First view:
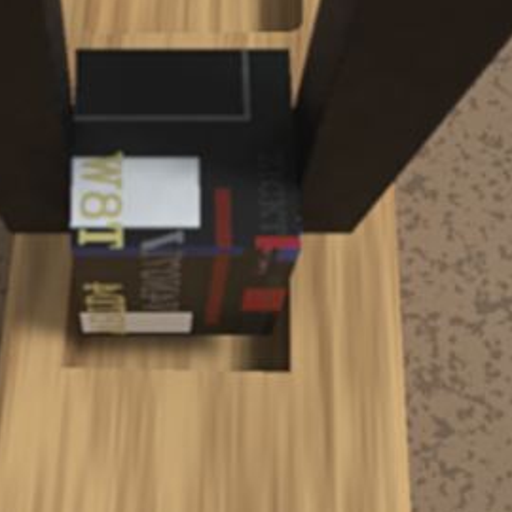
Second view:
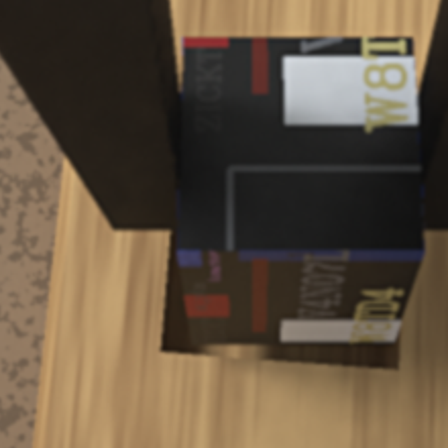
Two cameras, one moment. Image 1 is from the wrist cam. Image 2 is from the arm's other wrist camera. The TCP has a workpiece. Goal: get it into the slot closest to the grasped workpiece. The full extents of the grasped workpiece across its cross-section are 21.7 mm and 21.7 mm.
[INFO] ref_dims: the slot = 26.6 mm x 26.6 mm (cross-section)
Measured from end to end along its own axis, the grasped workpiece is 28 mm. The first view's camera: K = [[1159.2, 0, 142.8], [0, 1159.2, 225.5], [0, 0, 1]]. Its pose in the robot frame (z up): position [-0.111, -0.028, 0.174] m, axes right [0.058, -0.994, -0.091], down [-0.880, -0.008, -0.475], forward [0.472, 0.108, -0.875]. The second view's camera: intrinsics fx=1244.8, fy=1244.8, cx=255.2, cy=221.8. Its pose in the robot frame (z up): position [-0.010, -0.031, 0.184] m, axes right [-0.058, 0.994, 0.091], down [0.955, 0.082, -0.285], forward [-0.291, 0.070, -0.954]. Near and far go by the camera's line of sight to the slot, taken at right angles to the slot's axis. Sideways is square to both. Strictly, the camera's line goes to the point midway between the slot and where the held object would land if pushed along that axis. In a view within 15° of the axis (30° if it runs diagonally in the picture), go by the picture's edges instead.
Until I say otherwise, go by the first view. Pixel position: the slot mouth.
(180, 266)
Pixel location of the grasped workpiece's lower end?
(176, 249)
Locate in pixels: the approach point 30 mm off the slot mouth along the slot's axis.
(161, 131)
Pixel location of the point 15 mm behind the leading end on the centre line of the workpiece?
(180, 198)
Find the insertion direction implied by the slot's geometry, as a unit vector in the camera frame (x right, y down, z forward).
[0.09, 0.48, 0.88]
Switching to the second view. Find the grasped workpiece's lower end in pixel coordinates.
(291, 251)
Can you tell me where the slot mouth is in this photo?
(286, 245)
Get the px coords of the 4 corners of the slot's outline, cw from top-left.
(178, 125), (405, 145), (399, 370), (159, 352)
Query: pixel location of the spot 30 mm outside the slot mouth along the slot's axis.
(324, 156)
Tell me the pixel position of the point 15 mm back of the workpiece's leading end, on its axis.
(295, 197)
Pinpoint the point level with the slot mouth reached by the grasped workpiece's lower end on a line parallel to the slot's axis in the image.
(289, 256)
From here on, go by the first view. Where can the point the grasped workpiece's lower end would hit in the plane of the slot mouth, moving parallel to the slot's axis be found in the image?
(177, 257)
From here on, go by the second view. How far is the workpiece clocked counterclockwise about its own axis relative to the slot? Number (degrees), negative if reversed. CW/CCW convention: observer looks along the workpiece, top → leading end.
+3
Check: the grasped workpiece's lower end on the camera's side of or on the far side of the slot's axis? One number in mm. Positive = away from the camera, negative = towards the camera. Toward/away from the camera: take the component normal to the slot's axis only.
-1
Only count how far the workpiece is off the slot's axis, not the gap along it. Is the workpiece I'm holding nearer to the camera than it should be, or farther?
It's nearer than it should be.
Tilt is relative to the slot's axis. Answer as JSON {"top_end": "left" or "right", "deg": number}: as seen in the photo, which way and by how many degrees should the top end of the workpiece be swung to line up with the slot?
{"top_end": "right", "deg": 7}
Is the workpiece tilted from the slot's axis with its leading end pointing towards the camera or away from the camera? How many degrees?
3 deg towards
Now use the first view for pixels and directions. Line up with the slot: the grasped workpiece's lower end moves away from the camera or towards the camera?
towards
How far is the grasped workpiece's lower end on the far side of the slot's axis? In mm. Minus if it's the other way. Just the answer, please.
+1
